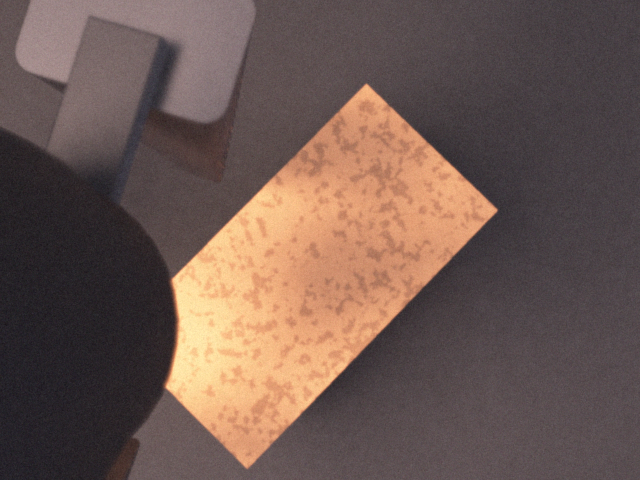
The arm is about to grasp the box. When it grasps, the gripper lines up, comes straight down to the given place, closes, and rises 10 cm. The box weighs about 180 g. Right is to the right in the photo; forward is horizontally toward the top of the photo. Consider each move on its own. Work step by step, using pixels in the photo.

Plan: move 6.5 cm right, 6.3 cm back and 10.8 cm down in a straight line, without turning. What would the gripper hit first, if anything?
Path of the gripper's tip: (166, 305) to (344, 425)
Height above the table: 9.4 cm to -1.4 cm
After 1.6 cm, a finger hits the box at (245, 206).
Answer: The box

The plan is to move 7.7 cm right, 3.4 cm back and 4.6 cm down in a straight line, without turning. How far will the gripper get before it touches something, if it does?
Path of the gripper's tip: (166, 305) to (379, 384)
Height above the table: 9.4 cm to 4.8 cm
After 2.1 cm, a finger hits the box at (268, 204).
Answer: About 2.1 cm

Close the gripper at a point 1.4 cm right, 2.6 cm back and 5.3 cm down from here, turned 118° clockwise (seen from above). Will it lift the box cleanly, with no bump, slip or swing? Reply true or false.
Open fingertips: (150, 287) and (304, 442)
Their height above the table: 4.1 cm
Way in: clear.
The fingers overlap it by 4.4 cm from their tips.
Width at the pads: 6.6 cm
Once gripped, the pads press on it head-on.
Weight: about 180 g
Center of mass: (309, 274), 5.1 cm horizontally from the middle of where it's gripped
The pads can hold that.
Answer: true

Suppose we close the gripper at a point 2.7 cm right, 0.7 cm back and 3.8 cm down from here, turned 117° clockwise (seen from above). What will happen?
Open fingertips: (173, 240) and (338, 399)
Their height above the table: 5.6 cm
Way in: clear.
The fingers overlap it by 2.9 cm from their tips.
Width at the pads: 6.6 cm
Once gripped, the pads press on it head-on.
Weight: about 180 g
Center of mass: (309, 274), 2.8 cm horizontally from the middle of where it's gripped
The pads can hold that.
Answer: It's held firmly, and lifts cleanly.

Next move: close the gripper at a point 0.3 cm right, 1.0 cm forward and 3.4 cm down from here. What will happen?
Open fingertips: (160, 389) and (228, 166)
Their height above the table: 6.0 cm
Way in: clear.
The fingers overlap it by 2.5 cm from their tips.
They meet a corner or a slope.
That's too steep for friction to hold.
Answer: It slips out of the fingers as they lift.

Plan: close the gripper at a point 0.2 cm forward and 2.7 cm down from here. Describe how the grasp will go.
Open fingertips: (146, 415) and (217, 185)
Their height above the table: 6.8 cm
Way in: clear.
The fingers overlap it by 1.7 cm from their tips.
They meet a corner or a slope.
That's too steep for friction to hold.
Answer: It slips out as the fingers close.

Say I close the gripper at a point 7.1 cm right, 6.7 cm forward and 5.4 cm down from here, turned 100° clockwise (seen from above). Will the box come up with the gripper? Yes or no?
Open fingertips: (265, 96) and (457, 192)
Their height above the table: 4.0 cm
Way in: a finger hits the box at (476, 189).
Answer: No

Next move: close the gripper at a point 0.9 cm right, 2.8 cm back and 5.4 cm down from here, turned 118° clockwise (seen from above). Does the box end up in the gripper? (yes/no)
Open fingertips: (139, 290) and (293, 446)
Their height above the table: 4.0 cm
Way in: clear.
The fingers overlap it by 4.4 cm from their tips.
Width at the pads: 6.6 cm
Once gripped, the pads press on it head-on.
Weight: about 180 g
Center of mass: (309, 274), 5.6 cm horizontally from the middle of where it's gripped
The pads can hold that.
Answer: yes
